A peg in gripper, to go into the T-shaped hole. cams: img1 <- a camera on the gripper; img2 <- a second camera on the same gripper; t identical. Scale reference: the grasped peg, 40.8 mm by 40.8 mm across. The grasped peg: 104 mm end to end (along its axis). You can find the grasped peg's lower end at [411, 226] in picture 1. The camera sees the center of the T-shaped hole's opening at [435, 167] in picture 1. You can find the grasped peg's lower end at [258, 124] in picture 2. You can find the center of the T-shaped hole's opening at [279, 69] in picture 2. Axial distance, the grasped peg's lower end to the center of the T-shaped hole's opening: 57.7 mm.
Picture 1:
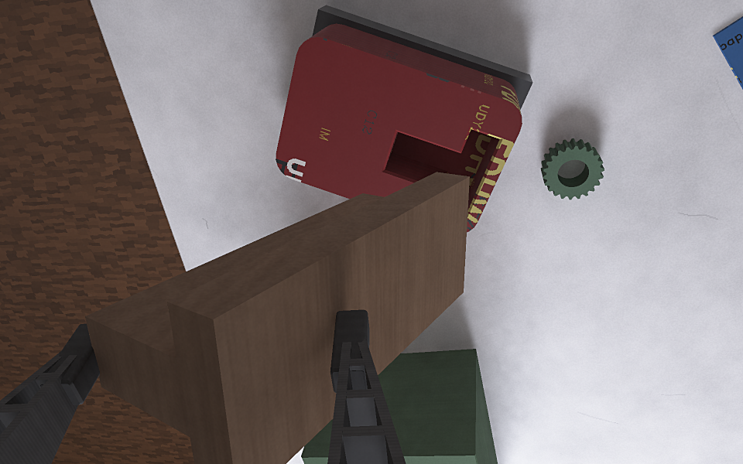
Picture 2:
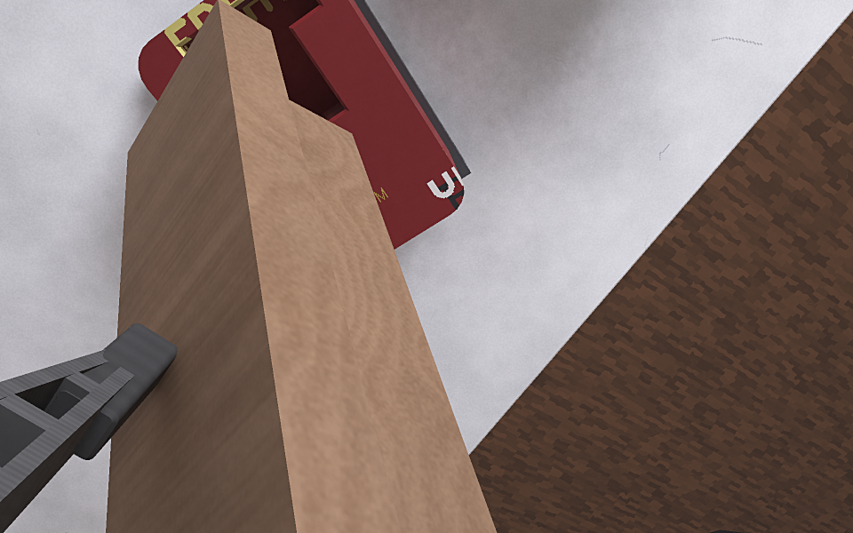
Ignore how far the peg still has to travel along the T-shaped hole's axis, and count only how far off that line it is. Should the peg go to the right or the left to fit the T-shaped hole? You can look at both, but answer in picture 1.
It should go to the right.

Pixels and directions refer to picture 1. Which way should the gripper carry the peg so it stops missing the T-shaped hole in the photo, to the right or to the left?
It should carry it to the right.

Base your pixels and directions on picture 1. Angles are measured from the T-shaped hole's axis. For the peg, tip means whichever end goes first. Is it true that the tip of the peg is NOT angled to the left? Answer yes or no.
yes

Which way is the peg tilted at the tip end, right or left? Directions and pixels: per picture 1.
Right

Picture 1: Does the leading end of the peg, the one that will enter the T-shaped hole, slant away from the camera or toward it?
away

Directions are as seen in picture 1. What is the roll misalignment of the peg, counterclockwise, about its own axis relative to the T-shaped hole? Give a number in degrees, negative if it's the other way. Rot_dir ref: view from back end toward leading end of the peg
20

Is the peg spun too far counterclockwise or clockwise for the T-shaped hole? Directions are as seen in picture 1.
Counterclockwise

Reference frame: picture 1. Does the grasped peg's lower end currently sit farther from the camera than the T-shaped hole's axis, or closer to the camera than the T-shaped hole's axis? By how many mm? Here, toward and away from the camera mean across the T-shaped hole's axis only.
Closer, 1.2 mm
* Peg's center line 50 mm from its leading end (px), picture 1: [324, 279]
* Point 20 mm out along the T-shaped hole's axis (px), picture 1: [432, 186]
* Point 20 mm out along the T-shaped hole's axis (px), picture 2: [270, 79]
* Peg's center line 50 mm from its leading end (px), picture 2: [288, 282]
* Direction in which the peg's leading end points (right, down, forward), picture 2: [-0.28, -0.71, 0.65]
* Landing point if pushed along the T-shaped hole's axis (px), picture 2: [288, 83]
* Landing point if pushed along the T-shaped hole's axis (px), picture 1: [425, 162]

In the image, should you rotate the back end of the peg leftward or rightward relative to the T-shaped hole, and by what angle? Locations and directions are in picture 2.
Leftward, 12°

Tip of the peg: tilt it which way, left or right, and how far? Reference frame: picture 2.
12° to the right
